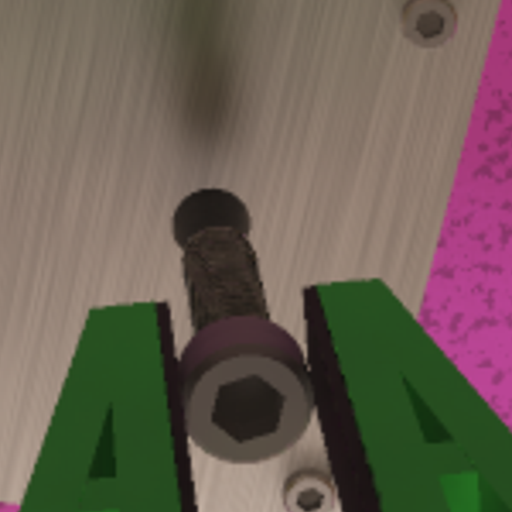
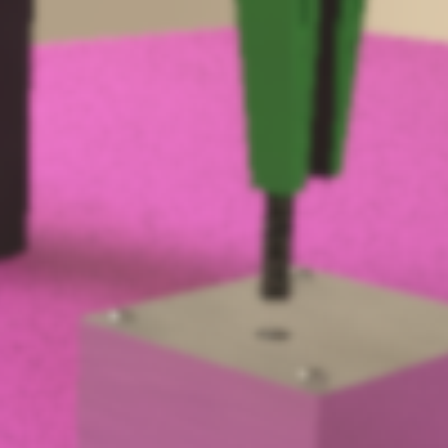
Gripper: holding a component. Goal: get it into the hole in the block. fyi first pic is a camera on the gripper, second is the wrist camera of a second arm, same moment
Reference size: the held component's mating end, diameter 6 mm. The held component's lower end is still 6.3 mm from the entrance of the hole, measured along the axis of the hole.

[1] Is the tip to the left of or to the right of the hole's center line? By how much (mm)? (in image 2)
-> Left, 0.1 mm

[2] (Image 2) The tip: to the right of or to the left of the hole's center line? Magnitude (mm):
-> Left, 0.1 mm

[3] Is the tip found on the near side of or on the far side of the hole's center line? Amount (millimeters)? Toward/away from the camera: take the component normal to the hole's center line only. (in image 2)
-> 0.0 mm
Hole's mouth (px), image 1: [211, 224]
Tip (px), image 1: [218, 258]
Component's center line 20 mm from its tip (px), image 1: [242, 382]
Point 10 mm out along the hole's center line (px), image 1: [221, 278]
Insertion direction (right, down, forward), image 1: [-0.04, -0.29, 0.95]
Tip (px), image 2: [275, 298]
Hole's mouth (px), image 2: [273, 334]
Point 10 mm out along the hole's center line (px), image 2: [276, 277]
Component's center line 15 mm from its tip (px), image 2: [278, 211]
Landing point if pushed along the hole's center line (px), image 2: [273, 334]
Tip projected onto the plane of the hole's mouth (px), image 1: [212, 225]
